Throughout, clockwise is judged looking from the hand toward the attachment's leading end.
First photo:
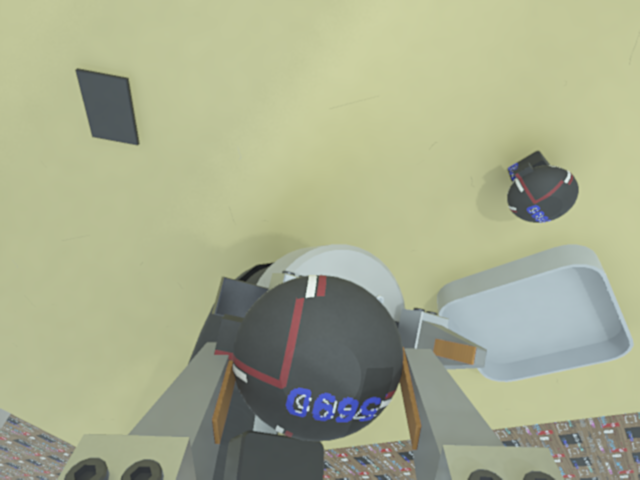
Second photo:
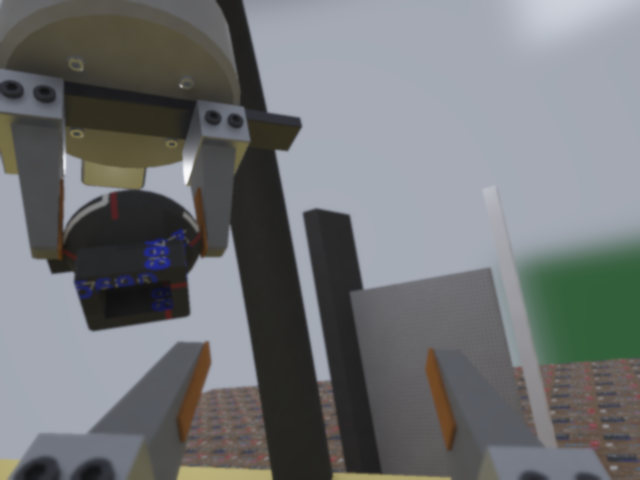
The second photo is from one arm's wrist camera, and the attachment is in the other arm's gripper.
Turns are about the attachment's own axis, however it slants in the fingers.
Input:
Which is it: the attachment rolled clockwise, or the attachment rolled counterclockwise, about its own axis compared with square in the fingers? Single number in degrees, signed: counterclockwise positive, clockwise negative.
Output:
-11.0
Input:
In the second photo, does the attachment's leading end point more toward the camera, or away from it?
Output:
toward
